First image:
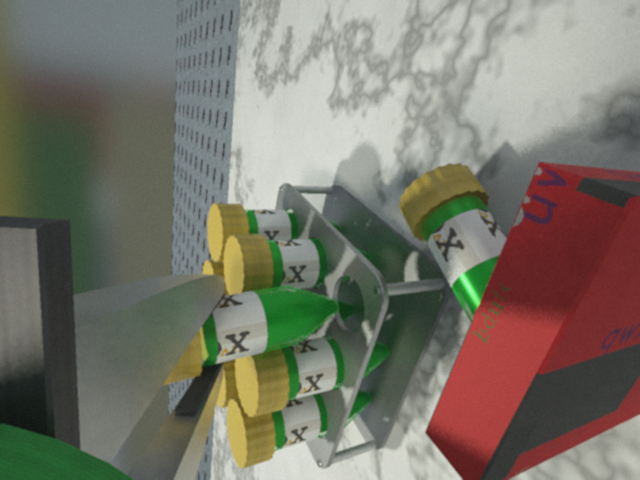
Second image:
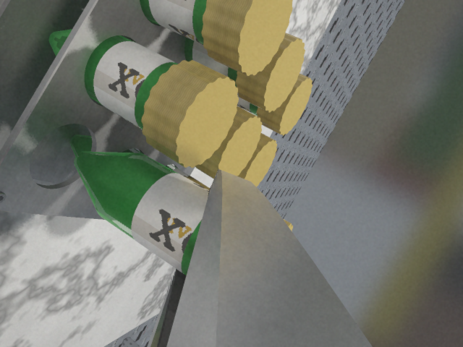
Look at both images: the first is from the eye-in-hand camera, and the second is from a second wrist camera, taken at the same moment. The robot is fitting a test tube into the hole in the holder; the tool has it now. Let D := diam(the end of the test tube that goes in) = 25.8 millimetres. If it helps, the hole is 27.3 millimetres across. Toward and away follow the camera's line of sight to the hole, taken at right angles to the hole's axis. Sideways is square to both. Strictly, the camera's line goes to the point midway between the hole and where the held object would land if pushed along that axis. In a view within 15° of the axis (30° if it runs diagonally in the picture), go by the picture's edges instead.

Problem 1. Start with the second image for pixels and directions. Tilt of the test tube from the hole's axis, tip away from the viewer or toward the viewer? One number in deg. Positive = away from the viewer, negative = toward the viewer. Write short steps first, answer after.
If it were straight, the test tube would be seen about 49° from end-on
It's seen about 47° from end-on
Its back end leans 49 - 47 = 2° toward the viewer, so its tip points away from the viewer
=> 2
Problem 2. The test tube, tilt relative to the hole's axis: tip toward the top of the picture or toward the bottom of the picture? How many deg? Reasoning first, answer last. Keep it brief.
Tip at (81, 159)
50 mm back along its center line: (185, 223)
If it were straight, that would be at (182, 231)
The difference has a component of 8.5 px toward the top of the picture
At about 3.18 px/mm, that's 8.5 / 3.18 = 2.7 mm
Its back end leans asin(2.7 / 50) = 3° that way, so its tip points toward the bottom of the picture
=> 3 degrees down
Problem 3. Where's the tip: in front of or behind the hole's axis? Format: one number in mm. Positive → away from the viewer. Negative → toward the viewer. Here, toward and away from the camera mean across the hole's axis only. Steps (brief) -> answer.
The second image: tip at (81, 159), hole at (65, 157)
The first image: tip at (335, 305), hole at (347, 304)
Let g be the gap along the axis, d the offset away from the second image's camera, and s the offset downward in the second image
s ≈ -2.7 mm
In the second image it looks 4.5 mm out along the axis: 0.73 g + 0.68 d + 0.01 s = 4.5
In the first image it looks 0.0 mm across the axis (down is positive): -0.82 d - 0.57 s = 0.0
Solving: g = 4.5 mm, d = 1.9 mm
=> 1.9
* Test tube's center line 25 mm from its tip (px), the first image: (287, 315)
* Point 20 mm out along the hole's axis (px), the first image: (309, 309)
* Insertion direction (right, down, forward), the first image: [0.87, -0.03, 0.49]
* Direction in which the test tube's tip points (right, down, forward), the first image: [0.88, -0.09, 0.47]
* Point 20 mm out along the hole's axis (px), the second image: (101, 183)
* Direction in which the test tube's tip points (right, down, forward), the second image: [-0.83, -0.43, 0.37]
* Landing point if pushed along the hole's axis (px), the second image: (73, 153)
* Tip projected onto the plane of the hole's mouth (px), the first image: (343, 304)
